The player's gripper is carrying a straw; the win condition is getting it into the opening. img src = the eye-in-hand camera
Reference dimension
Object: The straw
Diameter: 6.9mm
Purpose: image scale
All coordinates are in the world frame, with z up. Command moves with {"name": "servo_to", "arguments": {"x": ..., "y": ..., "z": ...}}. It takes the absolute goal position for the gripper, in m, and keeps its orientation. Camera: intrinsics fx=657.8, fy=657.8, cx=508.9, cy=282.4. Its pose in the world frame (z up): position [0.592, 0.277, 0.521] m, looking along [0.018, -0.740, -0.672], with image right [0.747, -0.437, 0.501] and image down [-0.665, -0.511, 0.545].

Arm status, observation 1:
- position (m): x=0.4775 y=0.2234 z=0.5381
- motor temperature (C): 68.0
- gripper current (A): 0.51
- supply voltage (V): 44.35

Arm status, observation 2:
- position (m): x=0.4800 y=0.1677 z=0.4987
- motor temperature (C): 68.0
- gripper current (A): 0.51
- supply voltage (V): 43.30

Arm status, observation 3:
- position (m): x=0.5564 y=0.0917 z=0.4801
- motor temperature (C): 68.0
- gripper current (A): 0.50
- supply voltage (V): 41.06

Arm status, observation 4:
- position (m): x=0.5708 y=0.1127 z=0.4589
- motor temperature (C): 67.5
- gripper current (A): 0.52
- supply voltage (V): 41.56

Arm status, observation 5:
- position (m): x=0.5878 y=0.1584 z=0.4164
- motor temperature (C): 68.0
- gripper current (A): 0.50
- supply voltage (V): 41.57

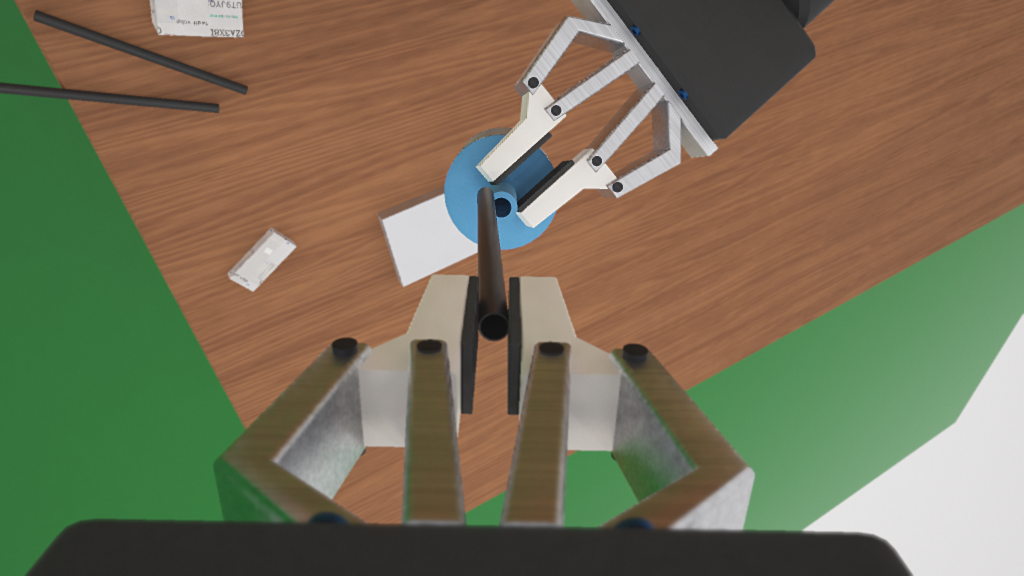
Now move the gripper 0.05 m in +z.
{"name": "servo_to", "arguments": {"x": 0.5878, "y": 0.1584, "z": 0.4664}}
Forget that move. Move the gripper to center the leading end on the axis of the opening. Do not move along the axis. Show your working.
Now at x=0.5878 y=0.1584 z=0.4164
Move by x=0.0014 y=-0.0066 z=0.0050
x: 0.5878 + 0.0014 = 0.5892
y: 0.1584 - 0.0066 = 0.1518
z: 0.4164 + 0.0050 = 0.4214
Final answer: {"name": "servo_to", "arguments": {"x": 0.5892, "y": 0.1518, "z": 0.4214}}
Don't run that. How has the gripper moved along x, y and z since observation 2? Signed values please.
x=0.1078 y=-0.0093 z=-0.0823
